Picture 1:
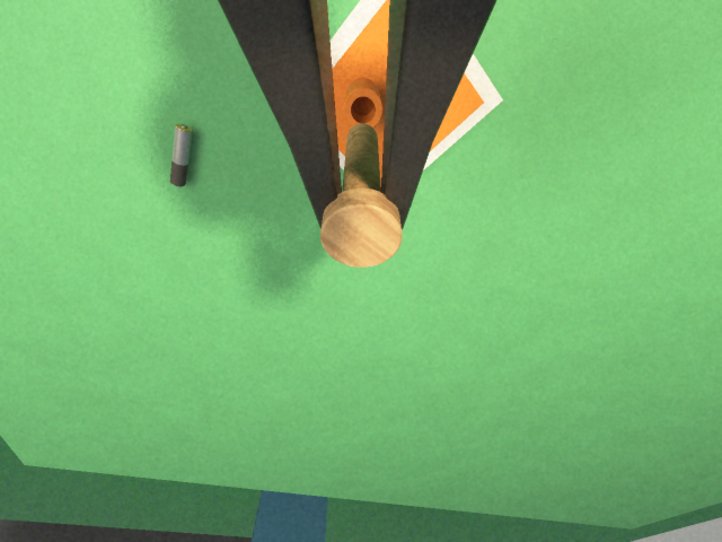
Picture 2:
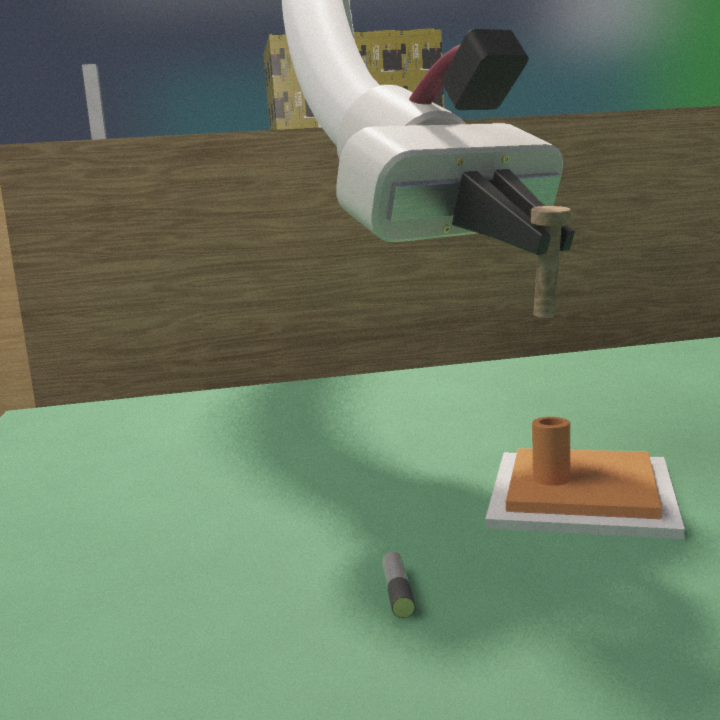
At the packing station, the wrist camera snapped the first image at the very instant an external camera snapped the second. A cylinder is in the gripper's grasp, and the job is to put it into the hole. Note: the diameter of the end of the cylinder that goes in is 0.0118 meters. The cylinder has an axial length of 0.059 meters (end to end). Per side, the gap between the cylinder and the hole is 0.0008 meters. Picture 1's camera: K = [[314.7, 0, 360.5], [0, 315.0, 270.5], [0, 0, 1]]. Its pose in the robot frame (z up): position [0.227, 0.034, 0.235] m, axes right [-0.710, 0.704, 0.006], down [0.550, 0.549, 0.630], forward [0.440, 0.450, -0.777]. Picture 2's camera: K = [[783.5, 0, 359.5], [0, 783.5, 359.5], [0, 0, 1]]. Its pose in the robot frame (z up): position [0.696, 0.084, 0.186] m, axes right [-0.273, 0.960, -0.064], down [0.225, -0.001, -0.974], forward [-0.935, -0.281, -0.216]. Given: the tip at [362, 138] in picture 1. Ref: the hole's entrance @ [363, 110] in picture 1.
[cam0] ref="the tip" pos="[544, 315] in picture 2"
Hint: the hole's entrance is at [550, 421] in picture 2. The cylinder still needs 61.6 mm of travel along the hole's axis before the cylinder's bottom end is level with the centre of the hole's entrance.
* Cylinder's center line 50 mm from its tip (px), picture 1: [361, 217]
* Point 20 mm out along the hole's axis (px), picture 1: [363, 119]
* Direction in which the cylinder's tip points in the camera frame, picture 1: [0.01, -0.72, 0.69]
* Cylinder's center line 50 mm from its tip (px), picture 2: [550, 226]
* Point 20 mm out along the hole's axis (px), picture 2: [550, 388]
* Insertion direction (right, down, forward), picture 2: [0.06, 0.97, 0.22]
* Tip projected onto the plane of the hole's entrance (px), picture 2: [545, 420]
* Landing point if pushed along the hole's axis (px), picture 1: [361, 103]
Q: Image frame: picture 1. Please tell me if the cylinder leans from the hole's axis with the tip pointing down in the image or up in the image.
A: Up
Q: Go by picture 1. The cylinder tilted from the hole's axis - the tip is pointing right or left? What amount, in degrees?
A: Right, 1 deg
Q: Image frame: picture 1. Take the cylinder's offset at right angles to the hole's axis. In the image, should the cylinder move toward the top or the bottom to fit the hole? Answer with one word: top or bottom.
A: bottom
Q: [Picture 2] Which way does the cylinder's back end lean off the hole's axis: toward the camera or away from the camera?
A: Toward
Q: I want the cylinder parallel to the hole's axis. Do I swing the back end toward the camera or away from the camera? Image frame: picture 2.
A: Away
